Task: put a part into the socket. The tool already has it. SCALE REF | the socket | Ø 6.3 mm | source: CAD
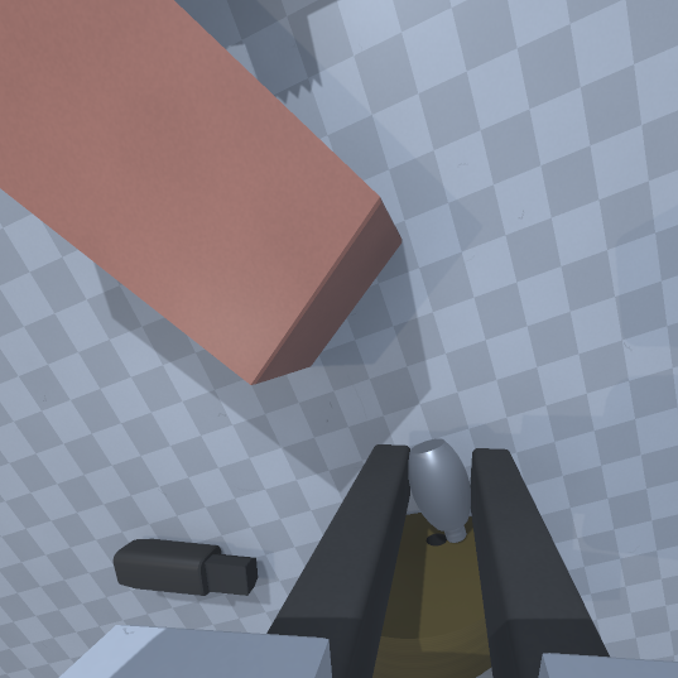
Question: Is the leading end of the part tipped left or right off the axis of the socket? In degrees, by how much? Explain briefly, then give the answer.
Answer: Leading end at [456, 536]
20 mm back along its center line: [437, 476]
If it were straight, that would be at [450, 474]
The difference has a component of 13.3 px left
At about 3.61 px/mm, that's 13.3 / 3.61 = 3.7 mm
Its back end leans asin(3.7 / 20) = 11° that way, so its leading end points right
So: 11 degrees right
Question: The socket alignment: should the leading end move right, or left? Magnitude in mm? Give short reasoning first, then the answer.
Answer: Leading end at [456, 536], socket at [436, 539]
Gap along the axis ≈ 0.7 mm
Pushed straight in, it lands at [456, 538]
Its miss has a component of 20.2 px right
Scale that way ≈ 3.39 px/mm
Offset = 20.2 / 3.39 = 6.0 mm
So: 6.0 mm left
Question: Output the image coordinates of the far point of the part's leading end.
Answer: [455, 531]
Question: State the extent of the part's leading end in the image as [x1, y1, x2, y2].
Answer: [447, 530, 466, 543]
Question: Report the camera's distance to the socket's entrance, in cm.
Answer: 10.8 cm
